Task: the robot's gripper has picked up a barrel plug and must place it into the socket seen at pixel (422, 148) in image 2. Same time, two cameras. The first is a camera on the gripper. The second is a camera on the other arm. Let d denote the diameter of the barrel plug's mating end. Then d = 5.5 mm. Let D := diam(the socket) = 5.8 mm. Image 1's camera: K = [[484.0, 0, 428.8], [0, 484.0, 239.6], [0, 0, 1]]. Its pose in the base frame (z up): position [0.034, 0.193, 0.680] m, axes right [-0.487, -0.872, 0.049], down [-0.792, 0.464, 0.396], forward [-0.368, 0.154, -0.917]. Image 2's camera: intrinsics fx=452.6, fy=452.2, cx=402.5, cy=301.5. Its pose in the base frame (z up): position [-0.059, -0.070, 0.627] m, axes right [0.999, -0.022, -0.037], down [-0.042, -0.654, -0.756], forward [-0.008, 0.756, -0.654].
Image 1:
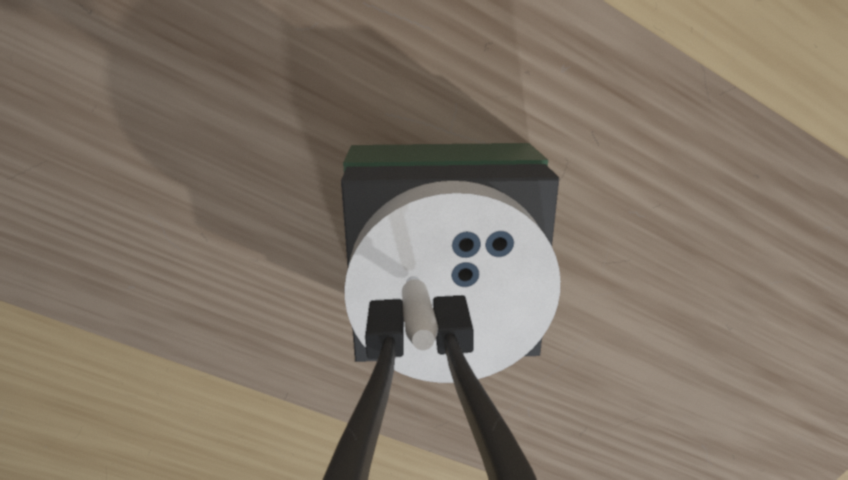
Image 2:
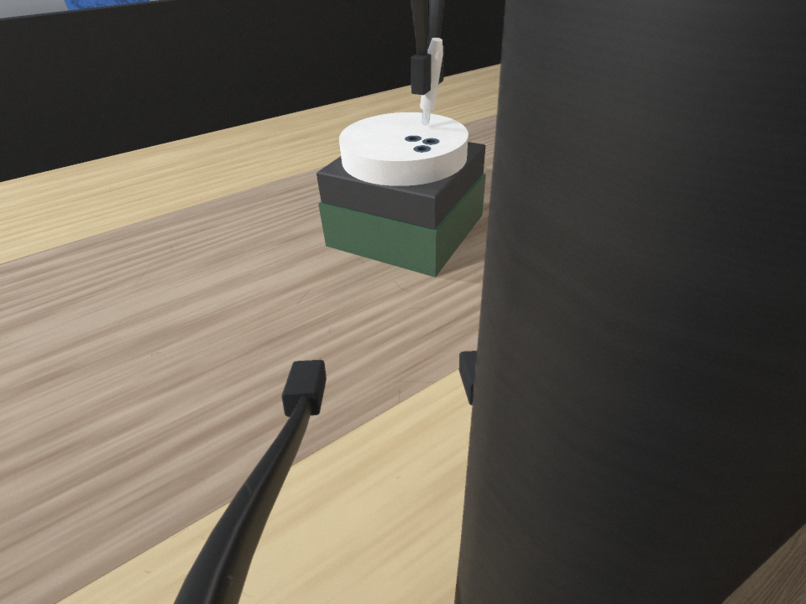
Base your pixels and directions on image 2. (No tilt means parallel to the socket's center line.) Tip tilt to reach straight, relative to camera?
7° toward the camera.
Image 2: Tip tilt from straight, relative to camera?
7° away from the camera.
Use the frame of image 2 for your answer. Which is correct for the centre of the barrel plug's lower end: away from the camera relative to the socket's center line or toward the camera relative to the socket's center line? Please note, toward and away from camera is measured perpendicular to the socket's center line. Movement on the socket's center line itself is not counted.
Away
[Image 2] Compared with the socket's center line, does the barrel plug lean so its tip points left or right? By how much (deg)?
Left, 8 degrees
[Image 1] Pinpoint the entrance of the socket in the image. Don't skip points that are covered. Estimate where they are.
(499, 244)
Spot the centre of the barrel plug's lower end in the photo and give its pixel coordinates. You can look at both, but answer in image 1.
(412, 282)
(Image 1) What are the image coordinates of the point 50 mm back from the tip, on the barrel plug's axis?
(423, 338)
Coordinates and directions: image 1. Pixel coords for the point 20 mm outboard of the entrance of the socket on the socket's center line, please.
(510, 268)
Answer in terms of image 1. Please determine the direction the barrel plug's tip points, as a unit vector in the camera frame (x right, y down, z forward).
[-0.09, -0.22, 0.97]
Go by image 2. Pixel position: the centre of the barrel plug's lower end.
(424, 123)
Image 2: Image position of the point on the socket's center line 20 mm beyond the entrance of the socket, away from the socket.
(421, 115)
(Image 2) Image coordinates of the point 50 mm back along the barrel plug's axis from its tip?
(436, 41)
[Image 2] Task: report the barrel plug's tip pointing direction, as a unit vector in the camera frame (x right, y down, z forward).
[-0.10, 0.67, 0.74]
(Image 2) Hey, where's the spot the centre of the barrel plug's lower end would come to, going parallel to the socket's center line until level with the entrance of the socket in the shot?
(424, 127)
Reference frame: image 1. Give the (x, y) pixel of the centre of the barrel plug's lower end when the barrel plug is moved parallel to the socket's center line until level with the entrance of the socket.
(412, 279)
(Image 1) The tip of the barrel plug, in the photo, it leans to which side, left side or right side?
left
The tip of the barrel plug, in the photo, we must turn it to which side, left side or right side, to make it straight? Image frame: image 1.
right
